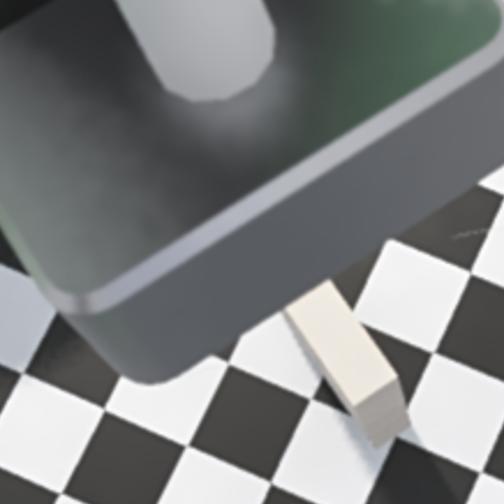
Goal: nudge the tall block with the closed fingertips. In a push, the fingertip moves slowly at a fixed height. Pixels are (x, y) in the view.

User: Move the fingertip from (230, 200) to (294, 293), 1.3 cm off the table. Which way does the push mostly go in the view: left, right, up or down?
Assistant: down

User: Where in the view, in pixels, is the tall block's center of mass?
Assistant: (331, 339)

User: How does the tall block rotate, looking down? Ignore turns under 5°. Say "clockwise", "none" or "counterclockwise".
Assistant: none
